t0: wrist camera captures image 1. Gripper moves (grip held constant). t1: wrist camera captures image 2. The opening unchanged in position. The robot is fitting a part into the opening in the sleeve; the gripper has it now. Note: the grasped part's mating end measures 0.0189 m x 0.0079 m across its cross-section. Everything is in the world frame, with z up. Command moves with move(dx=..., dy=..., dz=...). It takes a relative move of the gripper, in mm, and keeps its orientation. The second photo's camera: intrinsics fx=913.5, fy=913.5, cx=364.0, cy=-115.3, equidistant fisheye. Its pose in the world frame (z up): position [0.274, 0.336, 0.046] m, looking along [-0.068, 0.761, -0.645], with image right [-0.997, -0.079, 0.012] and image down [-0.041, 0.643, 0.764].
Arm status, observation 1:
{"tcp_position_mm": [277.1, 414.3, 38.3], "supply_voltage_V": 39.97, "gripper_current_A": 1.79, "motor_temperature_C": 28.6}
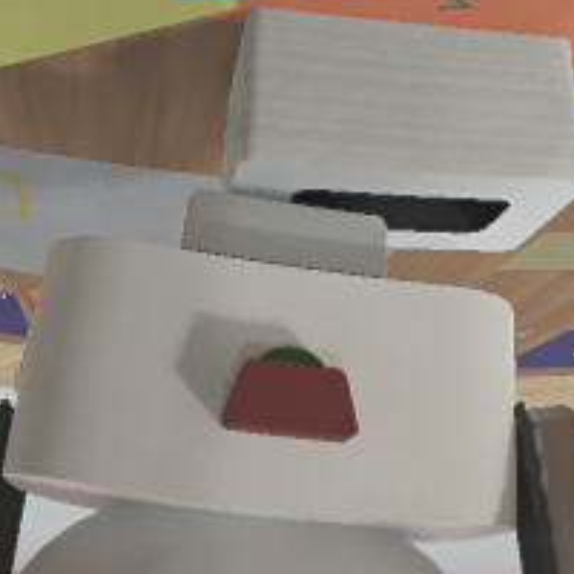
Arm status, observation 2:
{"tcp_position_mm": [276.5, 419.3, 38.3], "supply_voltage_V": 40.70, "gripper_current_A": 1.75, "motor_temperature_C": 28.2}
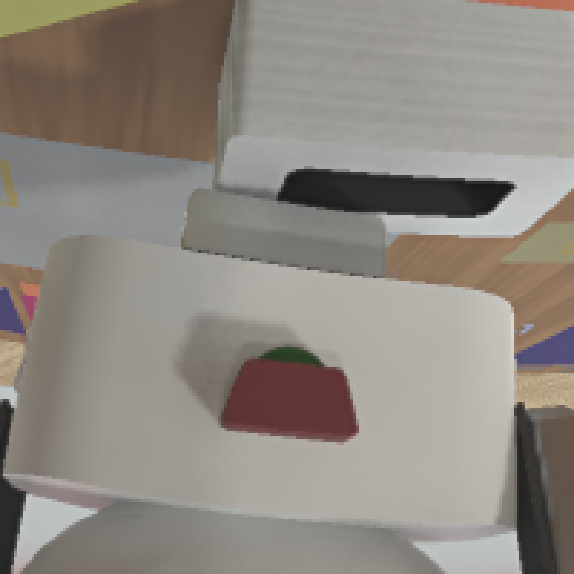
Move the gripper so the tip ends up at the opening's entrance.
move(dx=-10.3, dy=-4.2, dz=-1.1)
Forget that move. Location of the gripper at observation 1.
[277.1, 414.3, 38.3]
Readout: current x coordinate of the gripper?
276.5
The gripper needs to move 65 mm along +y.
move(dx=0.0, dy=65.0, dz=0.0)
